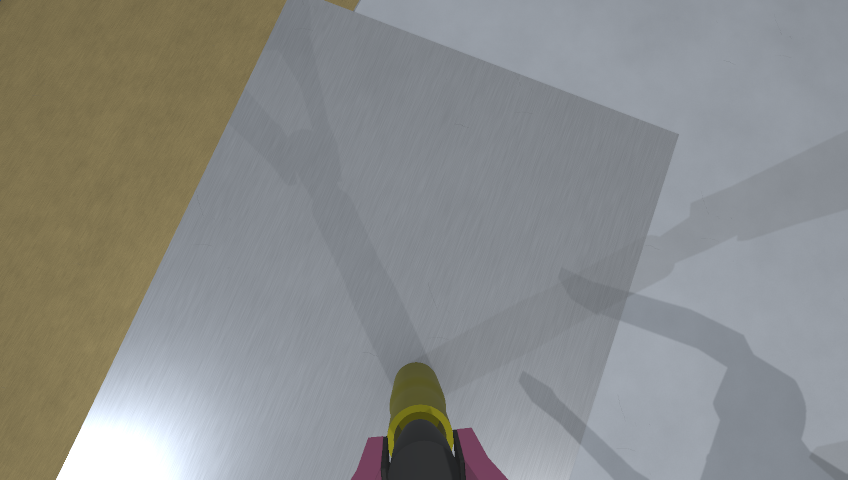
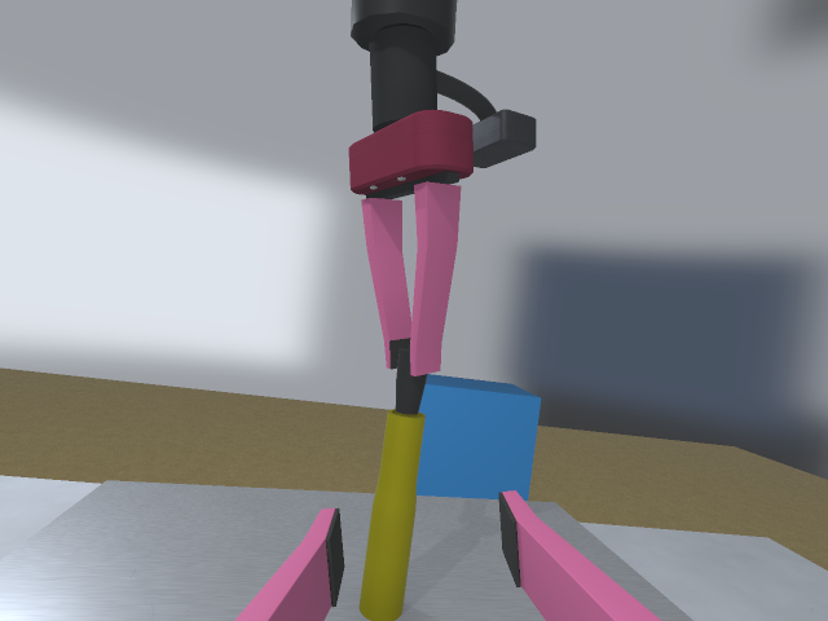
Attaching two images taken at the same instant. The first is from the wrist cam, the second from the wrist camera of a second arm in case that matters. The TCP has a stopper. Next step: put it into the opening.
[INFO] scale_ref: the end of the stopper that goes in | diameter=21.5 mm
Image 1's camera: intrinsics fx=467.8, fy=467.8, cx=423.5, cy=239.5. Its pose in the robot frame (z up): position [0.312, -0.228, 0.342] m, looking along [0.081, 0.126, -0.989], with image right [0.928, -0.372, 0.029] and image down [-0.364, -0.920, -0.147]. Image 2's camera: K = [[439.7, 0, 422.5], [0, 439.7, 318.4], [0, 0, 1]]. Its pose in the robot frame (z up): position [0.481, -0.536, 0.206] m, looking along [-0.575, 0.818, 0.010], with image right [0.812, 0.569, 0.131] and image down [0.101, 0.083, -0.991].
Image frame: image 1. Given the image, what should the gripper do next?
It's lined up and straight, so push it straight in.
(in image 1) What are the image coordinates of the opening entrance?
(420, 439)
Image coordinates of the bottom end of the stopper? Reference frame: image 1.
(420, 440)
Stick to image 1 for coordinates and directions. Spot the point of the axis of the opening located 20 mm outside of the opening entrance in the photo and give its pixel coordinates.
(421, 454)
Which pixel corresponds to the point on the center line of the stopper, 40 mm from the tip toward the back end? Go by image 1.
(423, 474)
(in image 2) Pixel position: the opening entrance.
(406, 413)
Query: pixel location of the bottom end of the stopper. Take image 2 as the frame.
(406, 411)
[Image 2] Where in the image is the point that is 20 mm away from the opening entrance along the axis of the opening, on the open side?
(410, 385)
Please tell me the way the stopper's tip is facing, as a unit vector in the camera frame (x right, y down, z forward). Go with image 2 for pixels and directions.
[-0.13, 0.99, 0.00]
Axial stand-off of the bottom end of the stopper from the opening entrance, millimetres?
1.1 mm
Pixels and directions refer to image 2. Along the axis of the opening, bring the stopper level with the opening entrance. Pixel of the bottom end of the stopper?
(406, 413)
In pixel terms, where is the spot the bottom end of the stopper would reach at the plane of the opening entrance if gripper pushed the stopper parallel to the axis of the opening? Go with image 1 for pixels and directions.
(420, 439)
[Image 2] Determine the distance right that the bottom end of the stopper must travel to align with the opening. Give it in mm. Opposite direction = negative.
0.0
